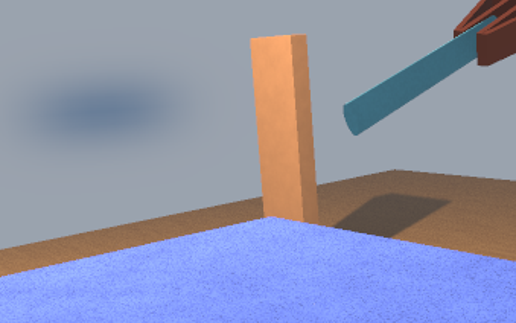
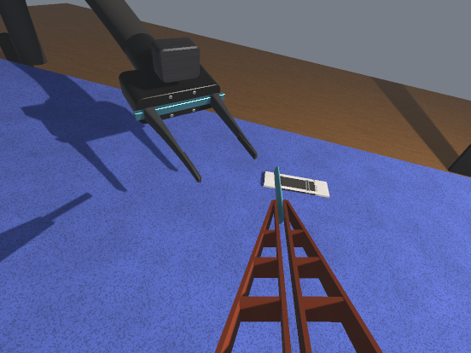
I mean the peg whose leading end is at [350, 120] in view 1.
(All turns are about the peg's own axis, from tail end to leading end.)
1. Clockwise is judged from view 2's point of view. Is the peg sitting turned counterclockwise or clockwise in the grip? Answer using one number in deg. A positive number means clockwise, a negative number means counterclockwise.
18.9

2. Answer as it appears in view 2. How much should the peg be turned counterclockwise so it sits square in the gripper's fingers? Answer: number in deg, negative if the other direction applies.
18.9

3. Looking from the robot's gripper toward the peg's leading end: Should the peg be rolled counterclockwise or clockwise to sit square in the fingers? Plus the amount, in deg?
18.9° counterclockwise

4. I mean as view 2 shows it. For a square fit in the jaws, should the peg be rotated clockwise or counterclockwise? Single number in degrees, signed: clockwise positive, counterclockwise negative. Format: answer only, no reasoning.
-18.9
